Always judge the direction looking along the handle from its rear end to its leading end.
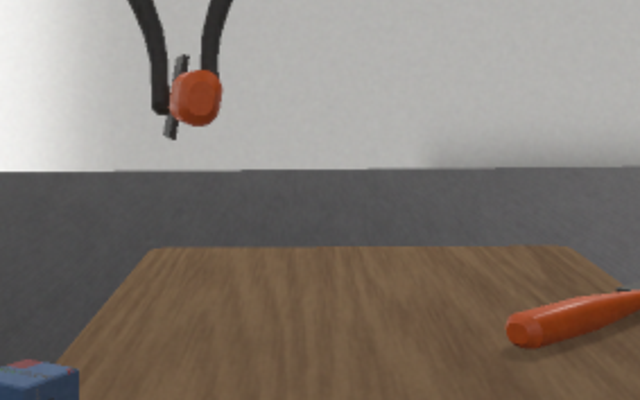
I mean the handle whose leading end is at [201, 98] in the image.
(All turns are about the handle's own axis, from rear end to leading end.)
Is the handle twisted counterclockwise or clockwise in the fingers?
counterclockwise
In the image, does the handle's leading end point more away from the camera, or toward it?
toward
